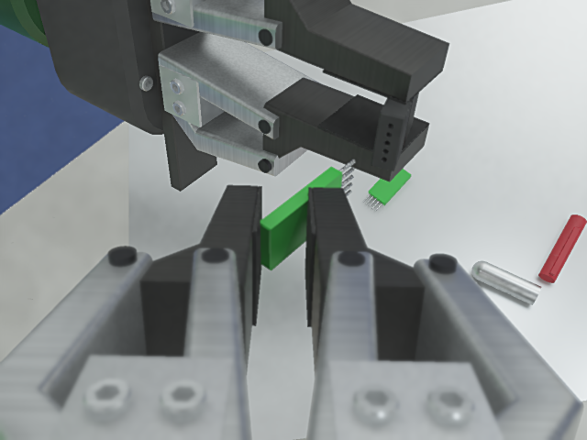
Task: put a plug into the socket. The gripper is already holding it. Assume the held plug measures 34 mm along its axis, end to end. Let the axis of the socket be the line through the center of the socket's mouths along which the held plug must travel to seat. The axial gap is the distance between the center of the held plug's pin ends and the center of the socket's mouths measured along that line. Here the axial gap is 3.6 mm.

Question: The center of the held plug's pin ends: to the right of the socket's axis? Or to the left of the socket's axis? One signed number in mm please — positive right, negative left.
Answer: -4.6

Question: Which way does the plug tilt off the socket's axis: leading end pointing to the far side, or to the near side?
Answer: near side

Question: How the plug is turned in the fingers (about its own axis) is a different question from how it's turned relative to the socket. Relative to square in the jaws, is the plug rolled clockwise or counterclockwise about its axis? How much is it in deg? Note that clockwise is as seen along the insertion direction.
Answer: 1 degree counterclockwise

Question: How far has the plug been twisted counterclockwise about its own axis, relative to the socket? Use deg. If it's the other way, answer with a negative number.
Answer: 1

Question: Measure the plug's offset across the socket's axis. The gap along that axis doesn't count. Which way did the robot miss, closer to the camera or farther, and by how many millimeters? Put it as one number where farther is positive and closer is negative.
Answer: +11.2 mm

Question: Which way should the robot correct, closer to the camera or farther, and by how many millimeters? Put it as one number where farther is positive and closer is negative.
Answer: -11.2 mm

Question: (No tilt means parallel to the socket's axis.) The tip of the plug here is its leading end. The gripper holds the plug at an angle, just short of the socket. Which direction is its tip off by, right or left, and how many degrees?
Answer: Right, 19 degrees

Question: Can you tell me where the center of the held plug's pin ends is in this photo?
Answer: (352, 176)

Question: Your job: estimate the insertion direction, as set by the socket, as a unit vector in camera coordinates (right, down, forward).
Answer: [0.35, -0.64, 0.69]

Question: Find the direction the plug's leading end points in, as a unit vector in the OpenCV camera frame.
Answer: [0.65, -0.52, 0.56]

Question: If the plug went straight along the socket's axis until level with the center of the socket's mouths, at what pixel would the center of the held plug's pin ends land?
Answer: (356, 168)

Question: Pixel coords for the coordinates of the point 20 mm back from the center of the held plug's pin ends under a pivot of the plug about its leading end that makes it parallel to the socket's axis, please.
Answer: (328, 226)
